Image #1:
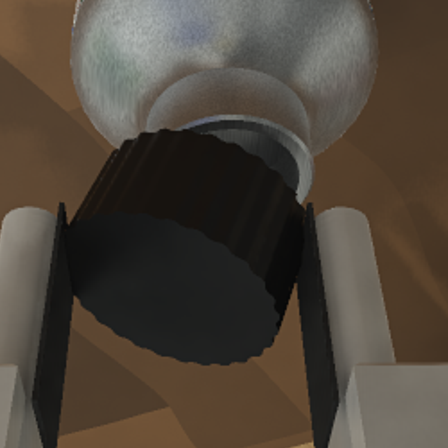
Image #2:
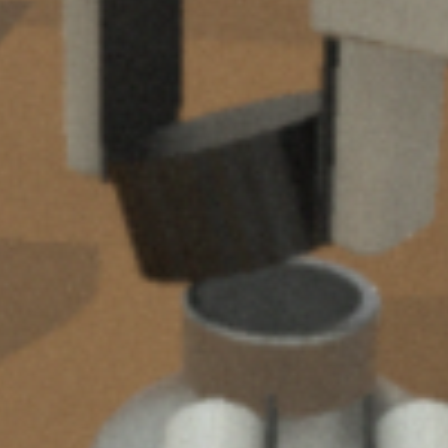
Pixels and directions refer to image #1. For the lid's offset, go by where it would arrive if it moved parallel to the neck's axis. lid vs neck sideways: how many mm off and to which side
4.3 mm, left
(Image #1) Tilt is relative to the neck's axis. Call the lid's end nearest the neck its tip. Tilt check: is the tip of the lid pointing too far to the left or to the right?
right
